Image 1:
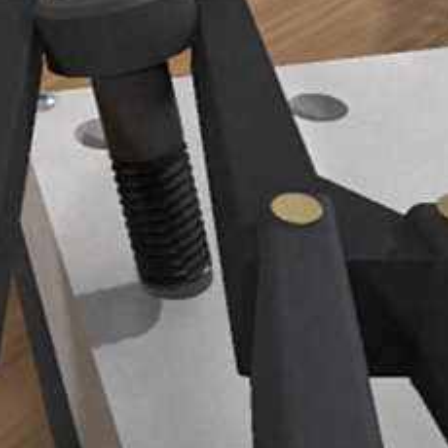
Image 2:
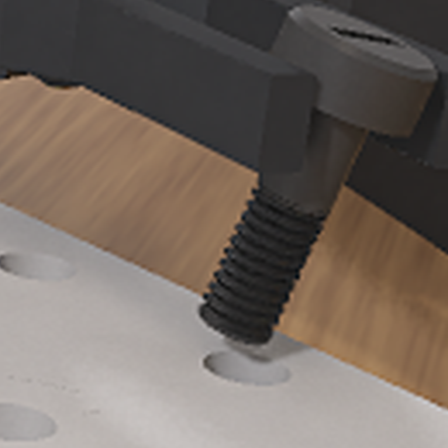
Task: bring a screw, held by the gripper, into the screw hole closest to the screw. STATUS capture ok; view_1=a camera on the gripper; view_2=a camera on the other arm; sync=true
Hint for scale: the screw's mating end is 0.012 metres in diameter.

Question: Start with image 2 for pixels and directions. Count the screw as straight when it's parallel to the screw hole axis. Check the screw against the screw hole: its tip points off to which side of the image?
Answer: Left
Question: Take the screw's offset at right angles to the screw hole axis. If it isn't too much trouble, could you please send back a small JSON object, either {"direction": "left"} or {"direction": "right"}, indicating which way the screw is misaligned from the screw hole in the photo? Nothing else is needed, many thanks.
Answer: {"direction": "left"}
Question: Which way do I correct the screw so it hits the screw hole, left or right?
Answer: right
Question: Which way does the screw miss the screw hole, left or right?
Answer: left
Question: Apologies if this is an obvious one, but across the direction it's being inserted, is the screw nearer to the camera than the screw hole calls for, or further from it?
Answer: further
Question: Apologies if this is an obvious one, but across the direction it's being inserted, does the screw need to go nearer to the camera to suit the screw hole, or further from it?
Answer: nearer
